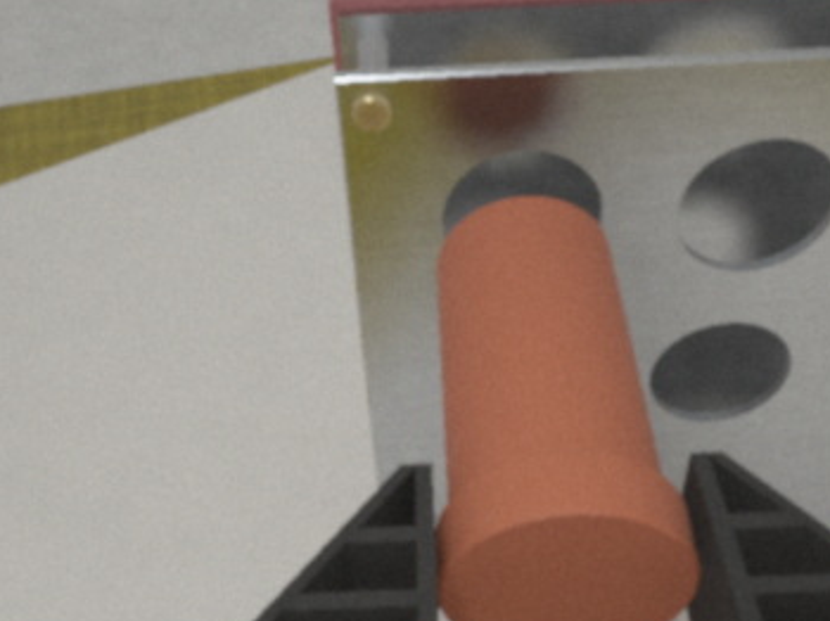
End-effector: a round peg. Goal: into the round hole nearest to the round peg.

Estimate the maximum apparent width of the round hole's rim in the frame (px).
162 px

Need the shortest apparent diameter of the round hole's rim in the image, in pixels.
128 px

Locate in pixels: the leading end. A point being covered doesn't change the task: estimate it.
(522, 260)

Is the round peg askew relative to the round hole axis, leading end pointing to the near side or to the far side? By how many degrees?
0.0 degrees

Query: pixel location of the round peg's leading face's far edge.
(530, 313)

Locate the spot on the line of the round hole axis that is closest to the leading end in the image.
(534, 305)

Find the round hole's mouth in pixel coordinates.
(522, 219)

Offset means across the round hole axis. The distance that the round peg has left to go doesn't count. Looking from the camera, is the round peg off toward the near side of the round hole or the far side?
Near side

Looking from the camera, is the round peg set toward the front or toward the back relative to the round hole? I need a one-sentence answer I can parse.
It is set toward the front.

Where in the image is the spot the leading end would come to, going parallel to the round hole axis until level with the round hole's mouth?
(510, 174)

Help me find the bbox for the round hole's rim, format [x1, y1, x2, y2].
[442, 150, 603, 280]

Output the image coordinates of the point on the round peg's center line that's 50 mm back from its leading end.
(559, 527)

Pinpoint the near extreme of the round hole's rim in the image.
(512, 151)

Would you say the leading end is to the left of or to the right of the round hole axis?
left
